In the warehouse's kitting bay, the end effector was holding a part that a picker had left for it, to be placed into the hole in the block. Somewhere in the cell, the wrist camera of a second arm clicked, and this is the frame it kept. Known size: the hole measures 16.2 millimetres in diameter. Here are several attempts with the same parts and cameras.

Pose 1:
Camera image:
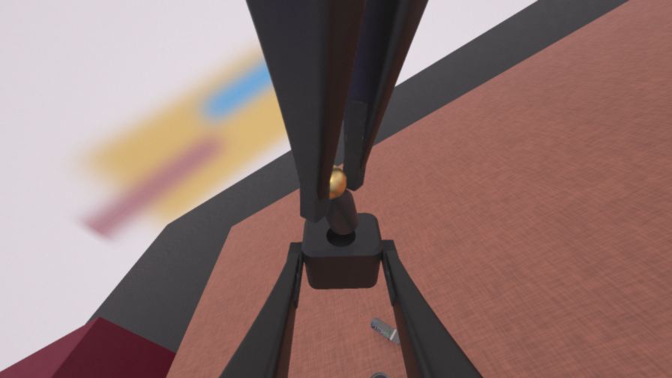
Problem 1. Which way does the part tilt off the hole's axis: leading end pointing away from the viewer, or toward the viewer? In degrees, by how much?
Away, 15°
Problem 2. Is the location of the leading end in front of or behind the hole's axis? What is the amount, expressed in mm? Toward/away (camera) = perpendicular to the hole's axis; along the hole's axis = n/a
In front, 3.0 mm
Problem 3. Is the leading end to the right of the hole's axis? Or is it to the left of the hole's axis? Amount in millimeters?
Right, 1.7 mm
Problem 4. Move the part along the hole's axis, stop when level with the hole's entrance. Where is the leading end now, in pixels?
(344, 239)

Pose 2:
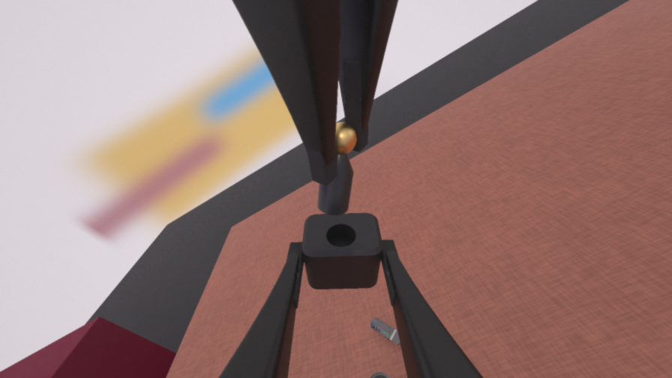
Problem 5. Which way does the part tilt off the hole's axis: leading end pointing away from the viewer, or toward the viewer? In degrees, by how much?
Toward, 14°
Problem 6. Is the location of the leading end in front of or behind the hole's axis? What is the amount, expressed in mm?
In front, 2.3 mm
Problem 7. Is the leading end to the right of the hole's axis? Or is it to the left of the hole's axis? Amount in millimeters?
Left, 3.7 mm
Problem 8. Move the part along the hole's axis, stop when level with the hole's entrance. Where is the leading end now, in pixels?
(334, 238)

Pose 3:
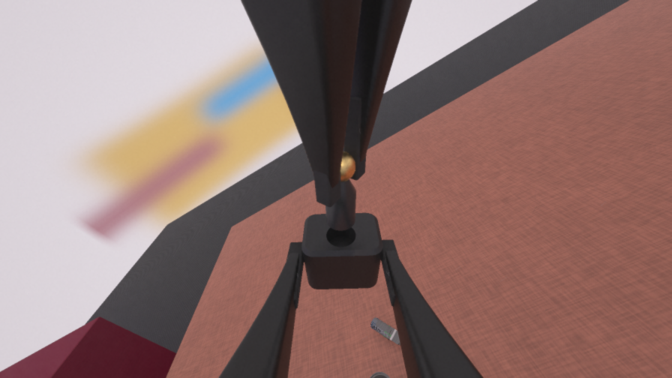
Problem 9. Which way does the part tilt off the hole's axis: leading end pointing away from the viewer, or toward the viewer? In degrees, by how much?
0°
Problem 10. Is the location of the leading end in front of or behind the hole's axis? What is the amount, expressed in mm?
0.0 mm
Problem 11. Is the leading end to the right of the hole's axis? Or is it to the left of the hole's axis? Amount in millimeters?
0.0 mm
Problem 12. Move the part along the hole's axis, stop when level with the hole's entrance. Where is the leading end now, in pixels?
(341, 234)

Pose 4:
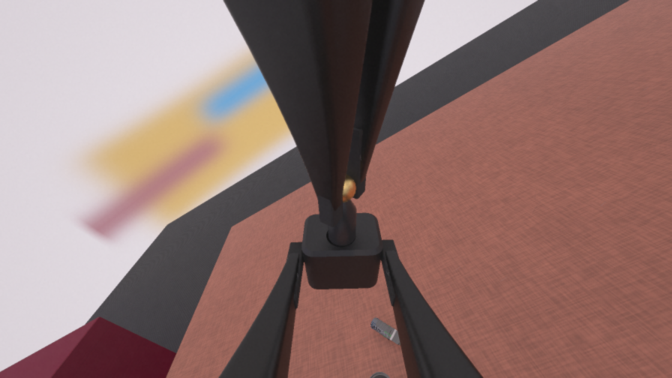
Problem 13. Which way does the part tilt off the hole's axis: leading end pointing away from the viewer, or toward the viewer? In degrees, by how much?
0°
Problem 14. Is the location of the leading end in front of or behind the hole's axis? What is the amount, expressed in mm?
In front, 0.4 mm
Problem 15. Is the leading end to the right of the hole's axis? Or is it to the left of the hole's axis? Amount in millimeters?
Right, 0.5 mm
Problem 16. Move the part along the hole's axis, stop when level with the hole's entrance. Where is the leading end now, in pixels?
(342, 235)

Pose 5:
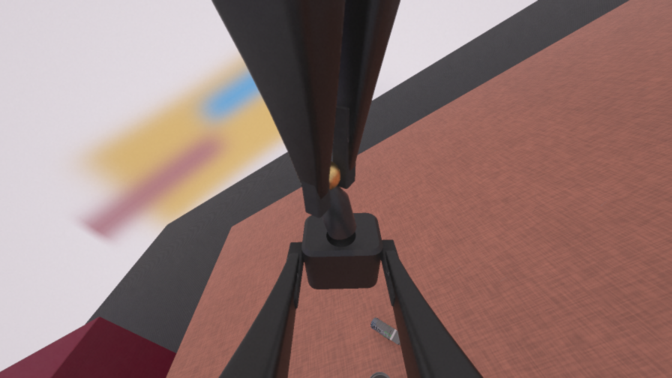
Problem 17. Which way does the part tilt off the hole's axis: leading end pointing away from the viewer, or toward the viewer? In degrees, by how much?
Toward, 2°
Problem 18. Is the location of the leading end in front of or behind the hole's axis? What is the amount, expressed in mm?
In front, 4.6 mm
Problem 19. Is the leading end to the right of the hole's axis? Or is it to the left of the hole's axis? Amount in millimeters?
Right, 0.6 mm
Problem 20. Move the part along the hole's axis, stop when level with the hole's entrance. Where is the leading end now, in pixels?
(342, 241)

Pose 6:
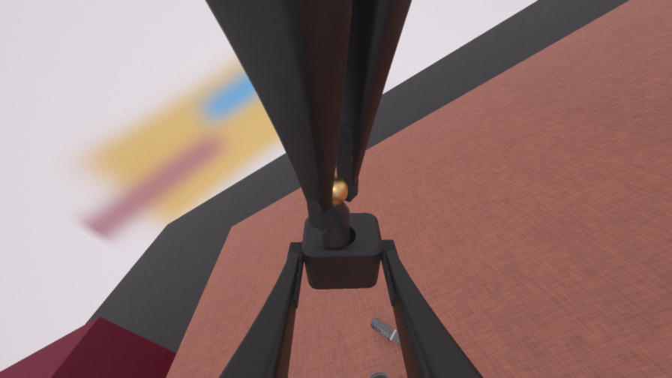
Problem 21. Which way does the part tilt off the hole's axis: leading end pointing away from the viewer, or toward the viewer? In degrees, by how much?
Away, 3°
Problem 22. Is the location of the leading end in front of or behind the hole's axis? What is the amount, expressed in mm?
In front, 2.2 mm
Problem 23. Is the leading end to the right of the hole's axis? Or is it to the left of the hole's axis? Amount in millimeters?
Left, 2.8 mm
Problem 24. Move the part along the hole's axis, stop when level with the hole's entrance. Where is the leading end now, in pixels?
(335, 238)
